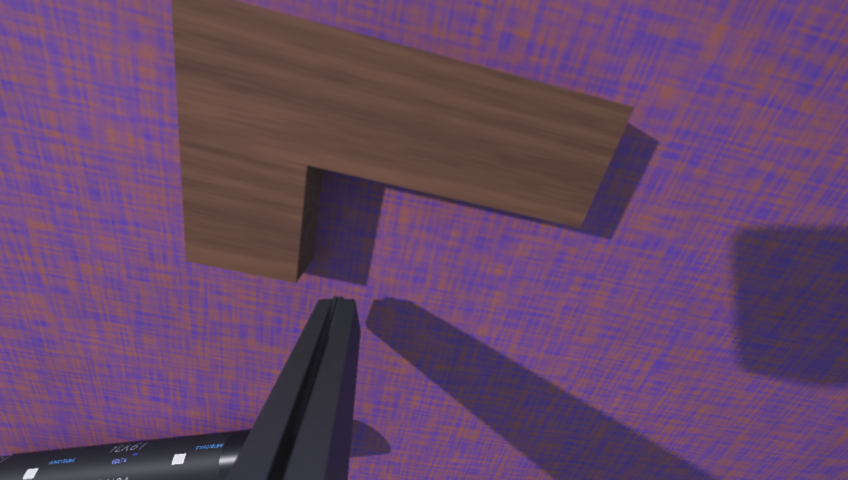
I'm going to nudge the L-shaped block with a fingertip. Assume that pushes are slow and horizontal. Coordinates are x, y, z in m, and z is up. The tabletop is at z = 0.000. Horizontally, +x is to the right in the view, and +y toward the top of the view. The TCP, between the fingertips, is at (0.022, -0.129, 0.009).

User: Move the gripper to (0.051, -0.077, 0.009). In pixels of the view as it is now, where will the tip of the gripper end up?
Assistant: (445, 121)

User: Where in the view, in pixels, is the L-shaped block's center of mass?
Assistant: (364, 143)

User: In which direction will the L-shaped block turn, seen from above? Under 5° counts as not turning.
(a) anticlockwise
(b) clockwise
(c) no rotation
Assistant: a

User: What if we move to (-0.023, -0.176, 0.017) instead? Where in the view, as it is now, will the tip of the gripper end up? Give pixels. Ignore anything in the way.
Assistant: (211, 443)
